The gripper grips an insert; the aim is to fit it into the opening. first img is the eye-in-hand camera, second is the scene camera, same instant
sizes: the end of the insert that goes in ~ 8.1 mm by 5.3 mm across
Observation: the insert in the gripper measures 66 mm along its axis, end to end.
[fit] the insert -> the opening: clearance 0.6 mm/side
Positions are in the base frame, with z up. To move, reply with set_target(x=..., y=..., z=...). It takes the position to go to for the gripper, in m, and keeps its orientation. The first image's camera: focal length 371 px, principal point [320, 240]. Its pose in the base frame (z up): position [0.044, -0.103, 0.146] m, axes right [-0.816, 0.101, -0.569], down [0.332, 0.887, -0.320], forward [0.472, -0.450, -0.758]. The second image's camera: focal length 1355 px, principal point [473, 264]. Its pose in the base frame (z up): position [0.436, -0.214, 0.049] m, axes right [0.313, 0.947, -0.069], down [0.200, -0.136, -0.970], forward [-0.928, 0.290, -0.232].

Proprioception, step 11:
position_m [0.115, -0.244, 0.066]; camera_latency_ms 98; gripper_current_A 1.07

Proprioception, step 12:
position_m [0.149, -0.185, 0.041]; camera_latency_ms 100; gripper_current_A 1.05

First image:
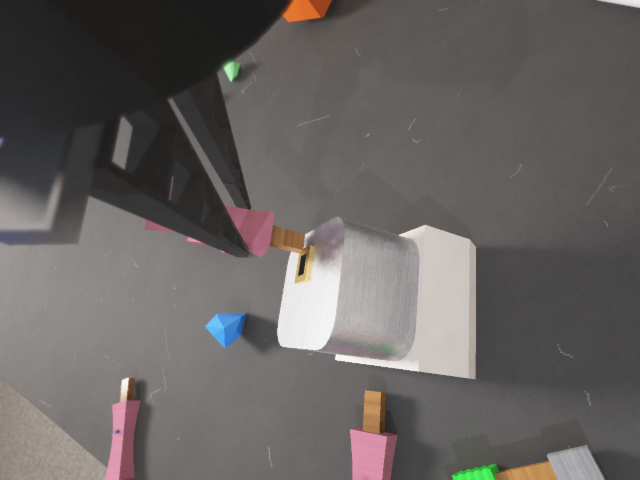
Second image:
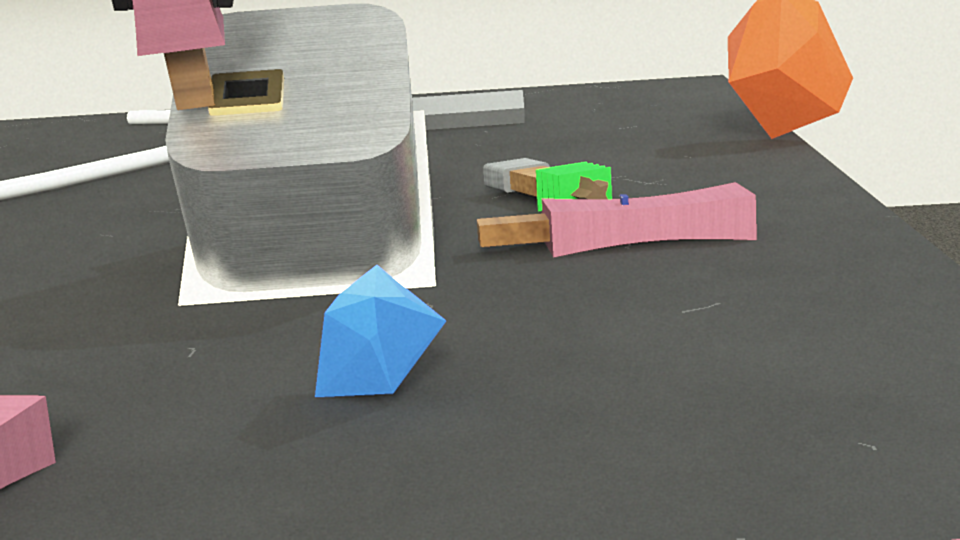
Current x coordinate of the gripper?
0.149
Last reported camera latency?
100 ms
